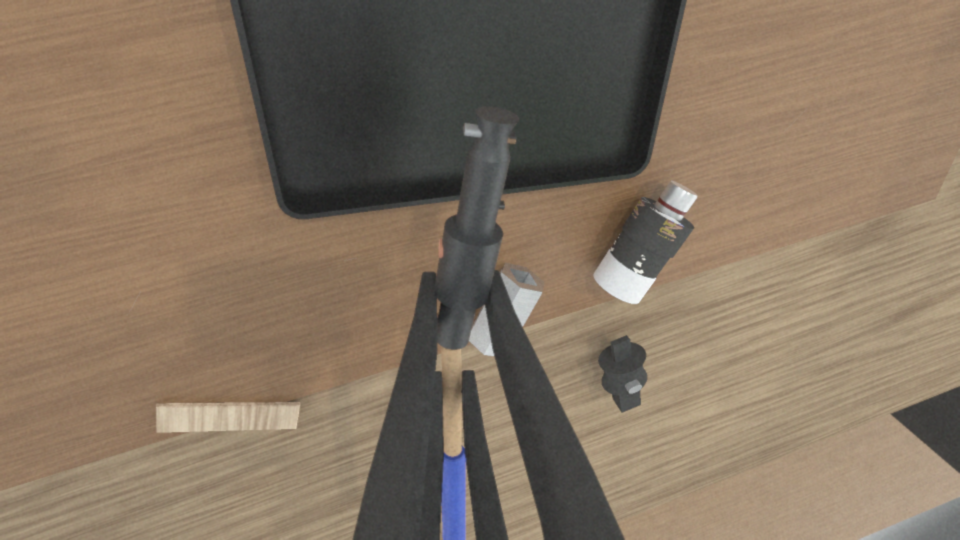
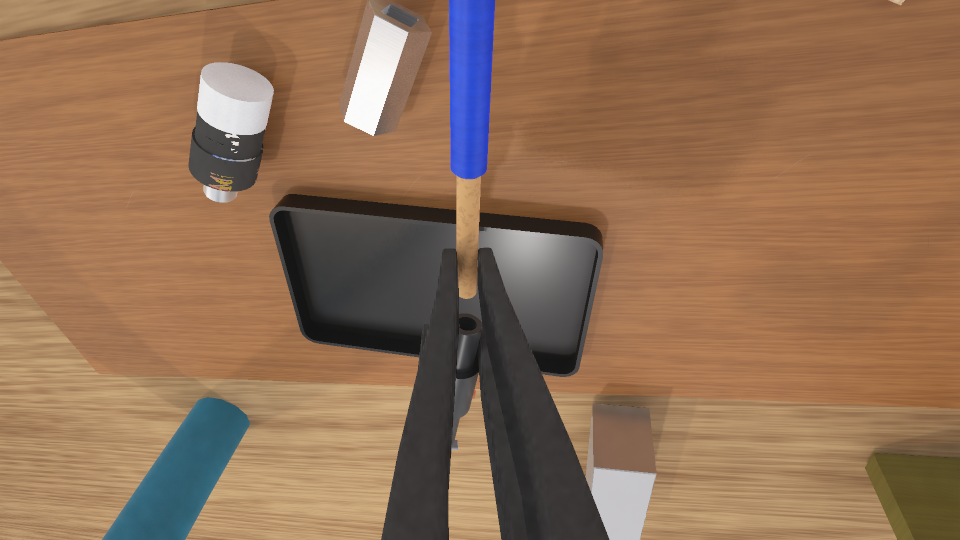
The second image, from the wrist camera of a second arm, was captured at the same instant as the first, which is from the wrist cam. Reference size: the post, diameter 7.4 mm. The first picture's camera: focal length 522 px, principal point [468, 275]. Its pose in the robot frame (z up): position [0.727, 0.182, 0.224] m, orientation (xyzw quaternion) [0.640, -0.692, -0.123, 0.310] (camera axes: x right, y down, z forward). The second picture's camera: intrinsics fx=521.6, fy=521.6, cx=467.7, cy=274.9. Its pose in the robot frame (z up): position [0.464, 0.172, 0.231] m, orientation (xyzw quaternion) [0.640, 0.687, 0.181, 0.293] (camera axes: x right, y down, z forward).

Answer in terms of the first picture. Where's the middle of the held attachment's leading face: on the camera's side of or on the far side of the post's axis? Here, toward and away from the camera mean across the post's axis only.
Camera's side
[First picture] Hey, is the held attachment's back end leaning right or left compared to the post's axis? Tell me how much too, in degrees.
9° right
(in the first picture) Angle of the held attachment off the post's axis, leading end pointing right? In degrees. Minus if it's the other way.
-9
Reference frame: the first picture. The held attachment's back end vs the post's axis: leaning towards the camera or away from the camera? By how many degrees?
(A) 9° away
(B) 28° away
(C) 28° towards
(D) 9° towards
D
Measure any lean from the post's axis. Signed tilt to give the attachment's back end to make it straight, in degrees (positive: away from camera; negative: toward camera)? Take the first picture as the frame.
+9°
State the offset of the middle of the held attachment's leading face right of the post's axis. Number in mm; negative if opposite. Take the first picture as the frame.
0.3
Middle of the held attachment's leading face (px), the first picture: [451, 337]
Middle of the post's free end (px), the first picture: [451, 346]
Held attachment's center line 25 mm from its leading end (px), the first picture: [463, 282]
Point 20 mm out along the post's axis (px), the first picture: [450, 300]
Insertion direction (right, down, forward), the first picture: [0.00, 0.87, 0.49]
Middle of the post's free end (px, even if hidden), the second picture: [466, 293]
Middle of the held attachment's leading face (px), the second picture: [466, 323]
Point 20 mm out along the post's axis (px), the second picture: [465, 326]
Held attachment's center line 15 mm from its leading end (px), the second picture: [460, 351]
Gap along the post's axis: 9.1 mm
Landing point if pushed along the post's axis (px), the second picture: [467, 307]
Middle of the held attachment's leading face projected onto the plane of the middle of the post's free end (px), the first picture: [452, 358]
